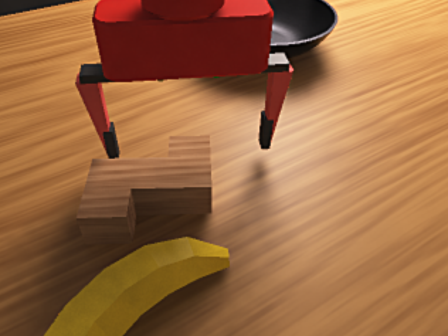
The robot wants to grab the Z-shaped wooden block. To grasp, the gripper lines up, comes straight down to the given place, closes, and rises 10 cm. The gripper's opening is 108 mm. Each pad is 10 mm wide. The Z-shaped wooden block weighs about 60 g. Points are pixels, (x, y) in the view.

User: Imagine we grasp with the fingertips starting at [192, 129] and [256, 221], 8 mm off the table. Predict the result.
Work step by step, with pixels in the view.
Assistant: Way in: clear.
The fingers overlap it by 18 mm from their tips.
They meet a corner or a slope.
That's too steep for friction to hold.
Answer: It slips out as the fingers close.
